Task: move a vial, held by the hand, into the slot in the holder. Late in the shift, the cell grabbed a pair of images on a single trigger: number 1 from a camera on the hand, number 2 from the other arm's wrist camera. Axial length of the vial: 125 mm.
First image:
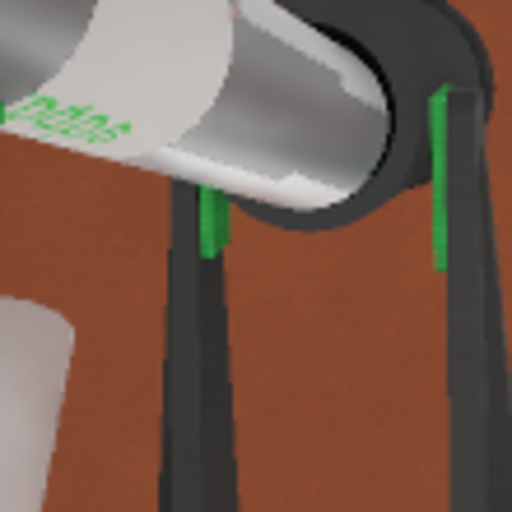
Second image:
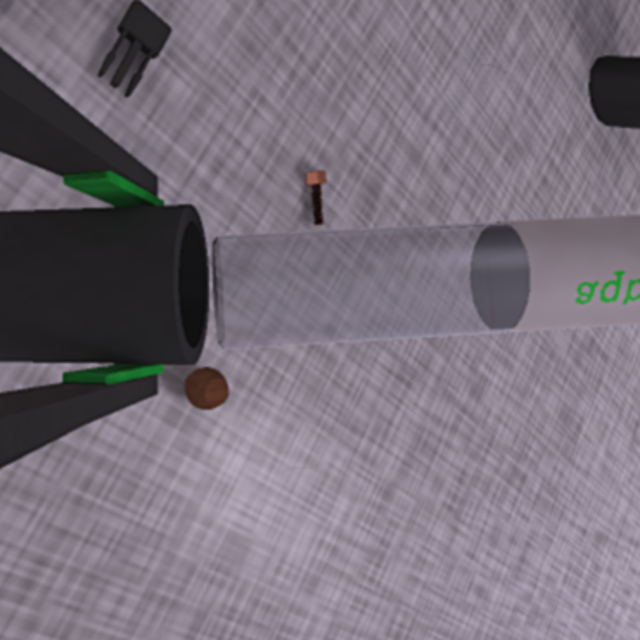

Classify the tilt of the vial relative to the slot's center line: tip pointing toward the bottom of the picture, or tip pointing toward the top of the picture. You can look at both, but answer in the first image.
Down
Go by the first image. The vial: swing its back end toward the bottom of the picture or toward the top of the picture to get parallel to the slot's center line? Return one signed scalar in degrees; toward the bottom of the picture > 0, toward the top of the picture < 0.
13.4
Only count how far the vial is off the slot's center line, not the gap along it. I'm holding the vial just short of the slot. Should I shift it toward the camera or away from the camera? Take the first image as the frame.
I should shift it away from the camera.
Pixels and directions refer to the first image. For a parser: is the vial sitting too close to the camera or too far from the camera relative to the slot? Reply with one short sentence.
It is too close to the camera.
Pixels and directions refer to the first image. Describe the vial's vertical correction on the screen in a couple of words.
Move it up
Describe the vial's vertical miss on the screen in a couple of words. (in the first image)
Too far down
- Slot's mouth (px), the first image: [302, 114]
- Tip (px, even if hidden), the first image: [306, 125]
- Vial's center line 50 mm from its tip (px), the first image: [168, 63]
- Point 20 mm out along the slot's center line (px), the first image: [263, 127]
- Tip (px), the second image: [215, 293]
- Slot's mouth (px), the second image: [194, 285]
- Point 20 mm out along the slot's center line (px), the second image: [287, 284]
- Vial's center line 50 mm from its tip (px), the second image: [444, 280]
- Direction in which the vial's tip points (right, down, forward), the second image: [-1.00, 0.06, -0.06]
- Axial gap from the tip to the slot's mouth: 4.8 mm
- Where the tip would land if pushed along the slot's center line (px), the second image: [193, 293]
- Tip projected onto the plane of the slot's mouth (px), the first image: [315, 122]
